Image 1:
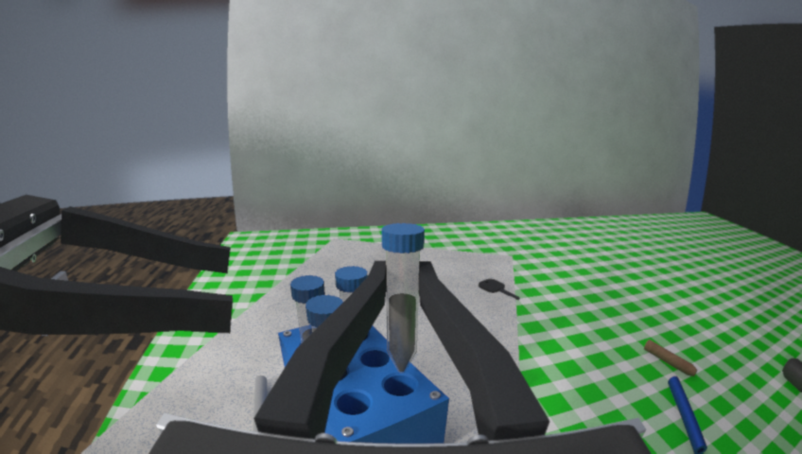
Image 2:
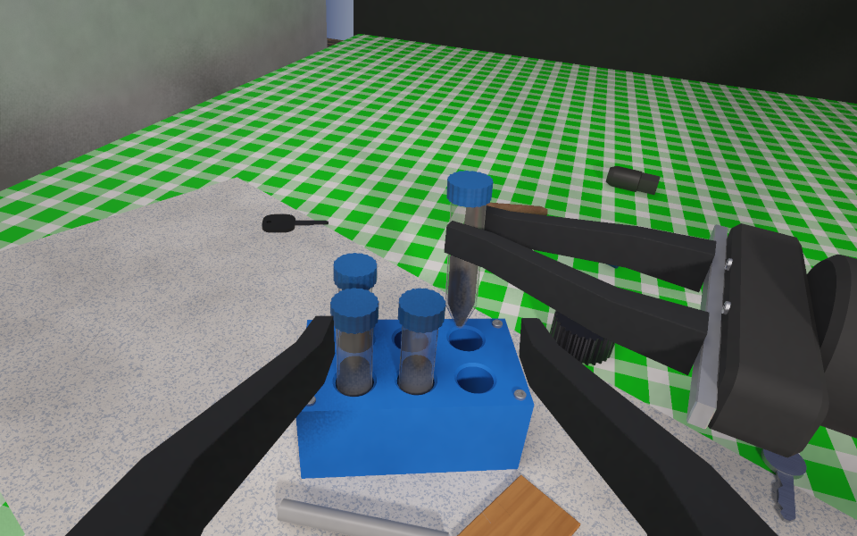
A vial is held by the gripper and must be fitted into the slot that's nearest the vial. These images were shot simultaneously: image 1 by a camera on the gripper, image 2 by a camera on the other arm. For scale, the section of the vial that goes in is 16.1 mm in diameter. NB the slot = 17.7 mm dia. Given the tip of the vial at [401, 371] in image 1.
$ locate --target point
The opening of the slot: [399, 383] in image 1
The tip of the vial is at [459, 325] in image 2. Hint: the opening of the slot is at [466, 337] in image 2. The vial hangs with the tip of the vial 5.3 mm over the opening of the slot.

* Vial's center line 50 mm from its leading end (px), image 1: [402, 290]
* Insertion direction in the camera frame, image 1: [-0.01, 0.95, 0.30]
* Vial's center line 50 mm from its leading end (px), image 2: [465, 242]
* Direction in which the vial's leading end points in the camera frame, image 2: [-0.03, 0.85, 0.53]
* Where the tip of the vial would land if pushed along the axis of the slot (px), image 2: [458, 333]
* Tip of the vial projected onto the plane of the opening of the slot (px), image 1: [401, 378]
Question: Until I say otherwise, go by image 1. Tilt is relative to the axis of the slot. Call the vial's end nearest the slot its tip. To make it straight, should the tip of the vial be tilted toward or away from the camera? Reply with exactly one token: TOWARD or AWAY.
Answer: AWAY
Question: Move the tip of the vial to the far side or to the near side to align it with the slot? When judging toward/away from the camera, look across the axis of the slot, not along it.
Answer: Near side
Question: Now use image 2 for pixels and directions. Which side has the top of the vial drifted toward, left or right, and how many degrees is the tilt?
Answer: Left, 3°
